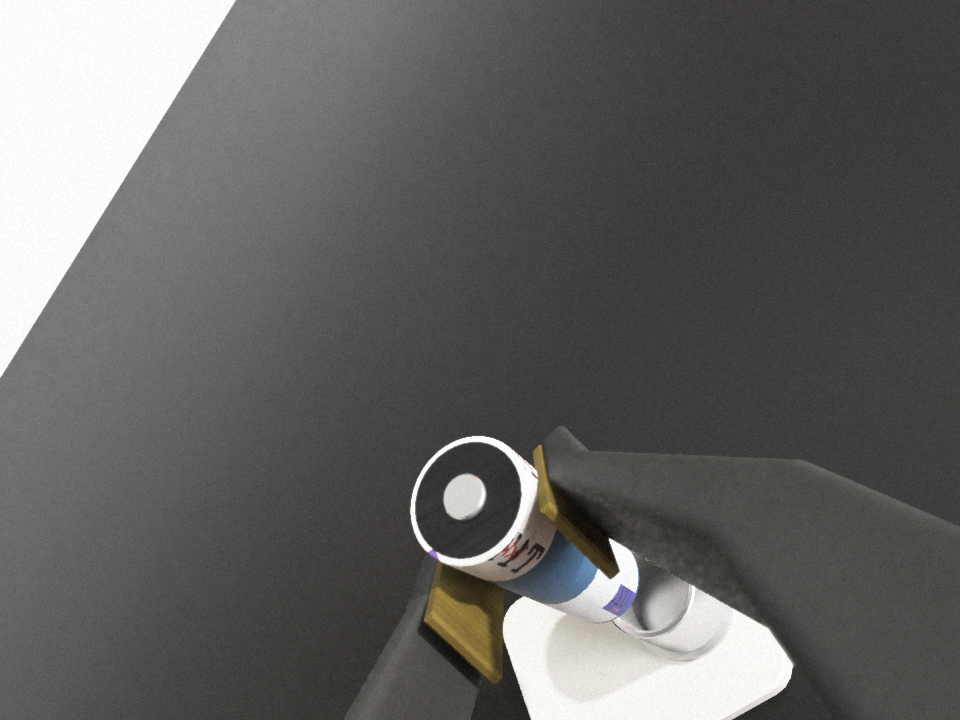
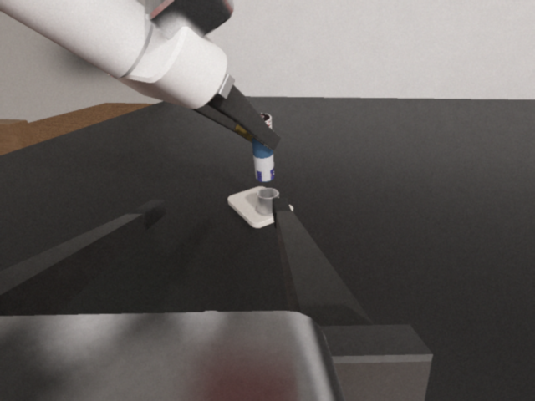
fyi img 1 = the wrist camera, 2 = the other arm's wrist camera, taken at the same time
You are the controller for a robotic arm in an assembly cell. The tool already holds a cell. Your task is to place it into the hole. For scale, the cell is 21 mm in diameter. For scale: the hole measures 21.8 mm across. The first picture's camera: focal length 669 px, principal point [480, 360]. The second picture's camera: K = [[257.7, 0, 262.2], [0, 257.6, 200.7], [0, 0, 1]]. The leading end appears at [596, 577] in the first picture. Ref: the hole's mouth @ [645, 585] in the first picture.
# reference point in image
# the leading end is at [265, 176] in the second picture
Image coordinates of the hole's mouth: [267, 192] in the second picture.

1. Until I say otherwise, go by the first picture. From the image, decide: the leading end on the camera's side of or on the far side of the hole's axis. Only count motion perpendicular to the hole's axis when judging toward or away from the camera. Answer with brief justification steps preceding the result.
The first picture: leading end at [596, 577], hole at [645, 585]
The second picture: leading end at [265, 176], hole at [267, 192]
Let g be the gap along the axis, d the offset away from the first picture's camera, and s the offset downward in the first picture
s ≈ 3.7 mm
In the first picture it looks 10.8 mm out along the axis: 0.45 g + 0.89 d - 0.02 s = 10.8
In the second picture it looks 18.4 mm out along the axis: 0.87 g + 0.45 d + 0.18 s = 18.4
Solving: g = 19.0 mm, d = 2.6 mm
Answer: far side

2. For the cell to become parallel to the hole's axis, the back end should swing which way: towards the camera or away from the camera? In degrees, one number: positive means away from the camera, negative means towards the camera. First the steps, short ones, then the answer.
If it were straight, the cell would be seen about 30° from end-on
It's seen about 19° from end-on
Its back end leans 30 - 19 = 11° towards the camera, so its leading end points away from the camera
Answer: 11
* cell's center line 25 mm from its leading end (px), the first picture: [561, 556]
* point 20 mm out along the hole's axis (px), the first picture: [609, 566]
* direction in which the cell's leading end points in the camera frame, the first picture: [0.43, 0.44, 0.79]
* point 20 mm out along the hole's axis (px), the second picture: [267, 177]
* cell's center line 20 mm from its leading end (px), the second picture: [263, 161]
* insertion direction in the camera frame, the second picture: [0.03, 0.86, 0.52]
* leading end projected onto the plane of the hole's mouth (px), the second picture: [265, 191]
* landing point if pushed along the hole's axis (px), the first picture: [630, 594]
